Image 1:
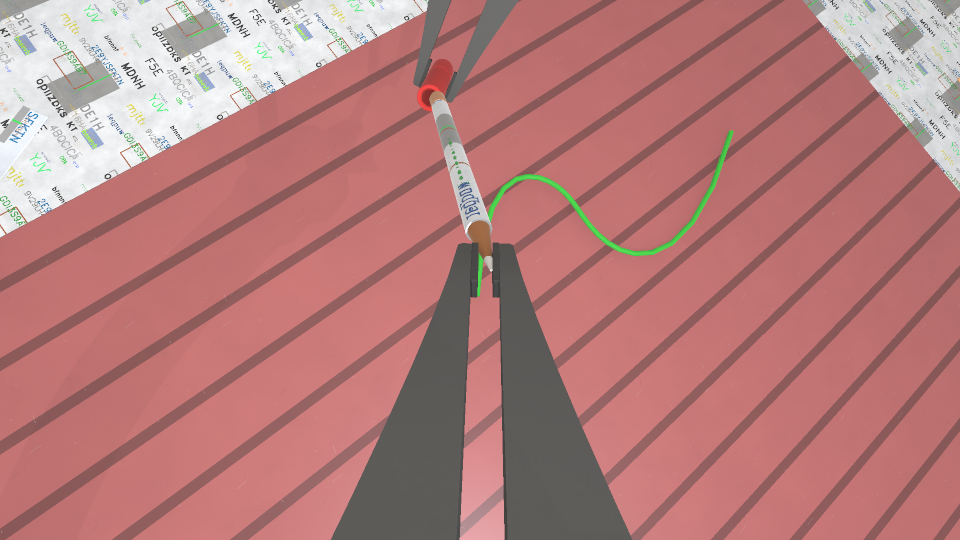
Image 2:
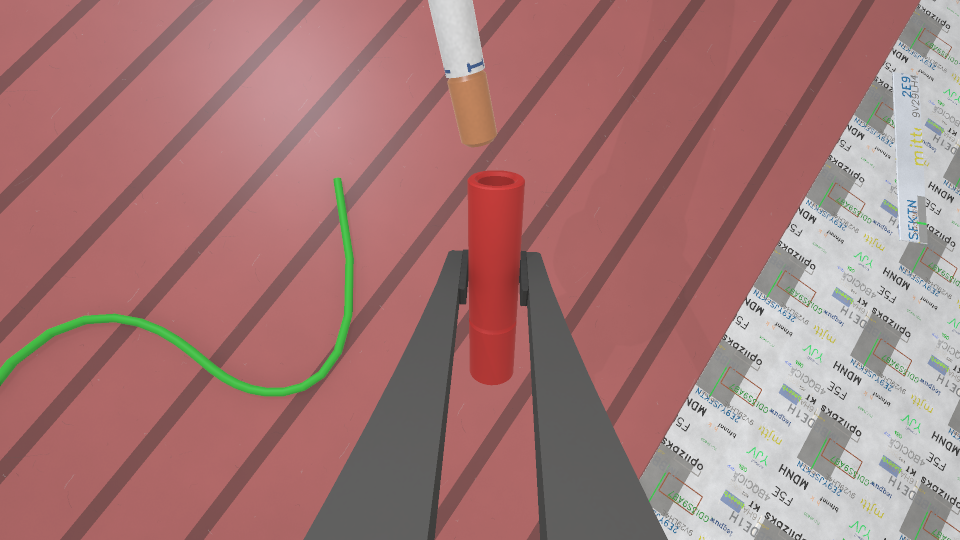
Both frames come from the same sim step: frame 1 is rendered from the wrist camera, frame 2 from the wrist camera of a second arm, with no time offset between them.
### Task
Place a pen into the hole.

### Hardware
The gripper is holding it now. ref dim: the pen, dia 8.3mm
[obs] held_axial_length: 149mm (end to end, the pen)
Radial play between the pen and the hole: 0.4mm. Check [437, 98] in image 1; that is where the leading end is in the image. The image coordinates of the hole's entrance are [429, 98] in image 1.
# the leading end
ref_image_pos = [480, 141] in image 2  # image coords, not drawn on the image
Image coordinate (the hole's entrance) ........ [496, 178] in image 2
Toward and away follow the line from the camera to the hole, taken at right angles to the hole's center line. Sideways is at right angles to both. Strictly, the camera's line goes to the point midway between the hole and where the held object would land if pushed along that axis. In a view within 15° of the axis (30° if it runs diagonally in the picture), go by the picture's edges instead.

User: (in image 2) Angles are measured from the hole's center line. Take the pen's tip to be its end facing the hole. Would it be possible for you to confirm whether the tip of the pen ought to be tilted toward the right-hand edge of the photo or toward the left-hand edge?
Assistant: It ought to be tilted toward the left-hand edge.
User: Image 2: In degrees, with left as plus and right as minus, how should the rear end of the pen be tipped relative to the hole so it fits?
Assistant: -12°
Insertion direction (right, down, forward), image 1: [0.06, -0.62, 0.78]
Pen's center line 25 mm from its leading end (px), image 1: [442, 114]
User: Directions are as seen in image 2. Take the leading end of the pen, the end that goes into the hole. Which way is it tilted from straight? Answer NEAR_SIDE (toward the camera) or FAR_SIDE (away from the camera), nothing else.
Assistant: FAR_SIDE
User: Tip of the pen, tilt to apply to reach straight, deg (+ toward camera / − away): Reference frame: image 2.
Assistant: 4°
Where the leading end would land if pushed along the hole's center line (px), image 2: [479, 185]
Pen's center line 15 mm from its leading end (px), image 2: [465, 71]
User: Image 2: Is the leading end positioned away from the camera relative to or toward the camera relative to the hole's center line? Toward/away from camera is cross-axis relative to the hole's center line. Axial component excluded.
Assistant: Toward
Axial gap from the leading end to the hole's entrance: 10.2 mm
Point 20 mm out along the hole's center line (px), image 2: [498, 92]
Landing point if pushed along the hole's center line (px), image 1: [439, 93]
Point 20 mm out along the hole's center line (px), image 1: [424, 109]
